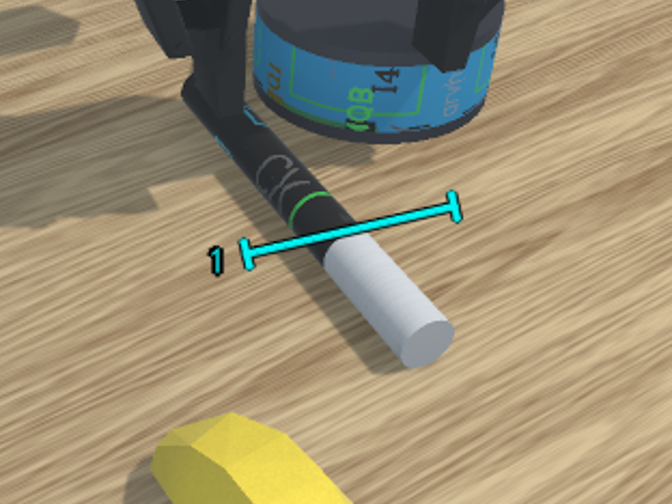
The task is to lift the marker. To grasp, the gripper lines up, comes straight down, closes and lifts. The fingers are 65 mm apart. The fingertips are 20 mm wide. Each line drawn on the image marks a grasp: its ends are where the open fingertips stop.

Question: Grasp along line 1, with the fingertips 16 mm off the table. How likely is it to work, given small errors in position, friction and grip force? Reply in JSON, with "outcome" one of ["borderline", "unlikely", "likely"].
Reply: {"outcome": "unlikely"}
